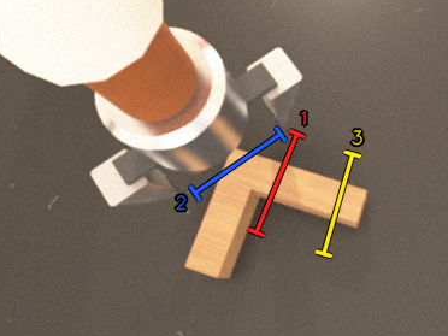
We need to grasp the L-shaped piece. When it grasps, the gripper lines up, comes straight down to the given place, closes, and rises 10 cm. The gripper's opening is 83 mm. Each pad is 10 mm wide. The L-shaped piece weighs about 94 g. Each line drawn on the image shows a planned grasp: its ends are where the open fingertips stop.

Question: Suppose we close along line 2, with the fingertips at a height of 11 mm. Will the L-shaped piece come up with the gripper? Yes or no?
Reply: No
